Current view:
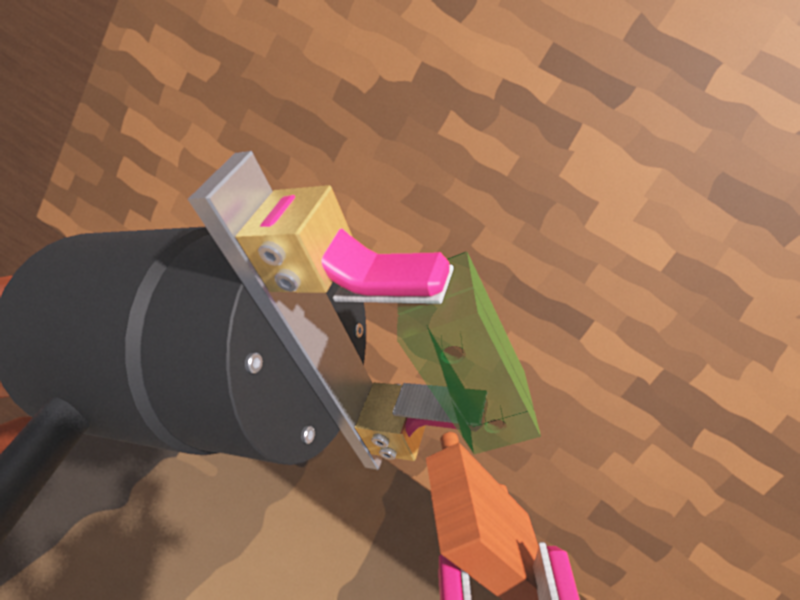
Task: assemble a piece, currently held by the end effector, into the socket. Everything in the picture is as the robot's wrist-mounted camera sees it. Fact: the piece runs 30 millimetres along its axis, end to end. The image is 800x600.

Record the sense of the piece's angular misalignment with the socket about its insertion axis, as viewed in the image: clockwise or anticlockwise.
anticlockwise

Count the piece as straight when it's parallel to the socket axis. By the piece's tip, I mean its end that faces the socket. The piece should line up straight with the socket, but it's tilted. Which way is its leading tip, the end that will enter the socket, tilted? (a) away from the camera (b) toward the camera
a

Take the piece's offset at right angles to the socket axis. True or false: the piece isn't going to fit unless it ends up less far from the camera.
True

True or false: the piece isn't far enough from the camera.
False

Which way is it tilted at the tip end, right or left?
left

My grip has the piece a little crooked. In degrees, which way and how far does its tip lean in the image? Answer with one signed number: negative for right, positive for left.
6°

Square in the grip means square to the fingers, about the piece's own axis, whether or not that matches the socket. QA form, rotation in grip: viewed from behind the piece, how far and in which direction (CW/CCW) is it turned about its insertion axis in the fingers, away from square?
31° CCW

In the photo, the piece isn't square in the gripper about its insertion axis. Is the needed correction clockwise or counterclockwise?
Clockwise

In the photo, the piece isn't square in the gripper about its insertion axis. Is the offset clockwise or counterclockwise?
Counterclockwise

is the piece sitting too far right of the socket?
no

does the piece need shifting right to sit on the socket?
yes
